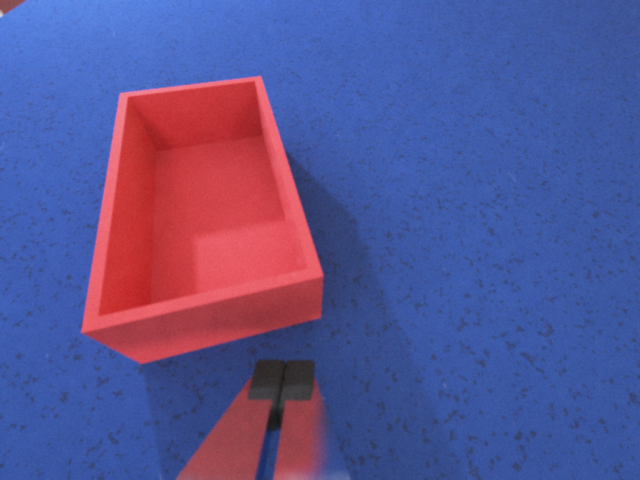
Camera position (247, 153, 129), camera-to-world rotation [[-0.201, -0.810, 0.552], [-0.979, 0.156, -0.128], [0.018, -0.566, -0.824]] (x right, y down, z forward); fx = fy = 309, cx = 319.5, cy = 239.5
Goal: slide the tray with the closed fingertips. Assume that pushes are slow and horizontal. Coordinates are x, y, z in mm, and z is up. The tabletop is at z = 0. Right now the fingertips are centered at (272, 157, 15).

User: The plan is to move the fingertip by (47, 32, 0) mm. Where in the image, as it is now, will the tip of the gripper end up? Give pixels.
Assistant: (194, 268)

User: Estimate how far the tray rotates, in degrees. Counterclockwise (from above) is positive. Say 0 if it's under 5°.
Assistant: -15
